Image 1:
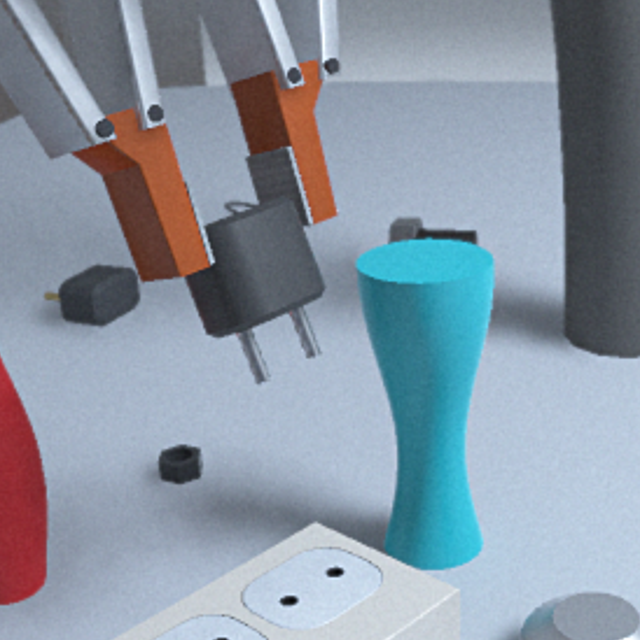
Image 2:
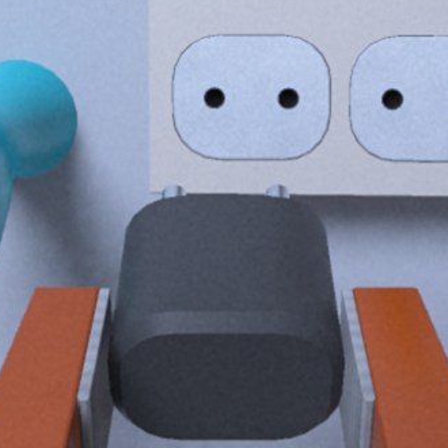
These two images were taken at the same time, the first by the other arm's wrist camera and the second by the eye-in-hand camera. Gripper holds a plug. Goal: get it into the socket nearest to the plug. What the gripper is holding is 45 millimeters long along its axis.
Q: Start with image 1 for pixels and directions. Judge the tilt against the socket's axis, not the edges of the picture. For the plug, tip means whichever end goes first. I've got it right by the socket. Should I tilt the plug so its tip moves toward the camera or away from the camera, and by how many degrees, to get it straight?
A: Tip away from the camera, 17°

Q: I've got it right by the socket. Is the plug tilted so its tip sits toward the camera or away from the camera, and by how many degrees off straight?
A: Tip toward the camera, 17°

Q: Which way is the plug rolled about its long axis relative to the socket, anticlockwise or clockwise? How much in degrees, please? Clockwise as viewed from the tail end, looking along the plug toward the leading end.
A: 0°

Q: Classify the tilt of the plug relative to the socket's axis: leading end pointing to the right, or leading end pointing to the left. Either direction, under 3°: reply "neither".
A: right

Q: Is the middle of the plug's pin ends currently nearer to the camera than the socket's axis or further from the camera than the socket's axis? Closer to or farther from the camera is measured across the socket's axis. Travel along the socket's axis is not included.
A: further

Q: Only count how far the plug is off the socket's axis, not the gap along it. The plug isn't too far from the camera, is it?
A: Yes, it is.

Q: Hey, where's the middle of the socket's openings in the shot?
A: [312, 586]

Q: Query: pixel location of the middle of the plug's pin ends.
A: [289, 369]

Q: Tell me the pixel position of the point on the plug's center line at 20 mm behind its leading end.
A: [263, 301]

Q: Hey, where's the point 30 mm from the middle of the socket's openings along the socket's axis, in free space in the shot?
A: [304, 499]

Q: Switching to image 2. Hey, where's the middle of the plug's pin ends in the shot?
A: [225, 192]

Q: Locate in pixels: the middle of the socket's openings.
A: [251, 98]

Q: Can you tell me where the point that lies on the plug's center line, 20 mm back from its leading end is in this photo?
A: [225, 267]

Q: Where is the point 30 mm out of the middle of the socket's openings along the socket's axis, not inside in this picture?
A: [251, 120]

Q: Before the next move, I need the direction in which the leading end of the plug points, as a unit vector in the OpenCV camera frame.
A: [0.01, -0.50, 0.87]

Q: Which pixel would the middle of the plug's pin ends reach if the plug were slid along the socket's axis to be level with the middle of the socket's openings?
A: [232, 123]

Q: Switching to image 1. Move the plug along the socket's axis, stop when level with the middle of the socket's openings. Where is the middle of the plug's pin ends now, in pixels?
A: [308, 571]

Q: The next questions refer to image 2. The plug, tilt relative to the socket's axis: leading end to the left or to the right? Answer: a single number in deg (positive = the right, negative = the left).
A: -1

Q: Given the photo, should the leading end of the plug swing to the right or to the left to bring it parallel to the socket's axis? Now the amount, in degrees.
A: 1° right
